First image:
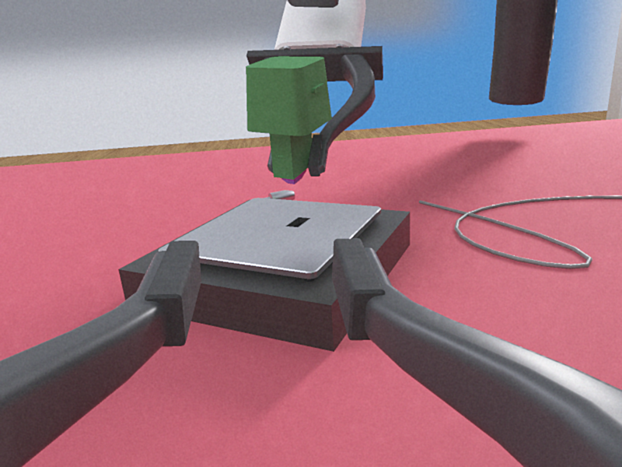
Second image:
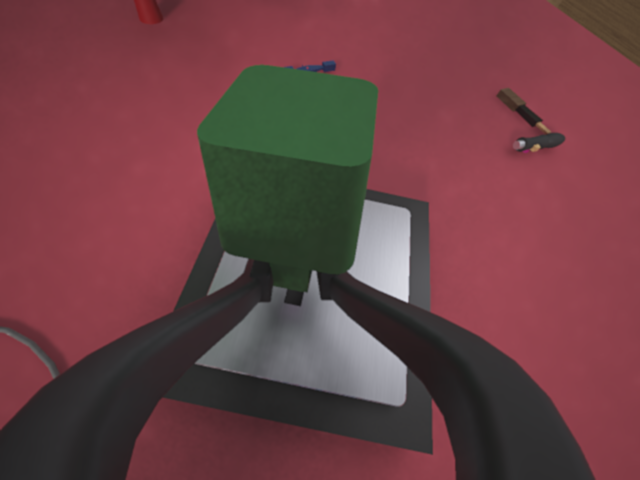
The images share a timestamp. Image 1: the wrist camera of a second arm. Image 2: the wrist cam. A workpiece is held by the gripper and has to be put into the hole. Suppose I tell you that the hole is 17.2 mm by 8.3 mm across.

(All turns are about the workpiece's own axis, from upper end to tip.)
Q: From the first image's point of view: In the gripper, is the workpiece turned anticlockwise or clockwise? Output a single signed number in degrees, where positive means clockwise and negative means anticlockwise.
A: +14
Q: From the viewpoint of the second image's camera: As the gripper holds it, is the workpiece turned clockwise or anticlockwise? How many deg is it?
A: clockwise, 14°
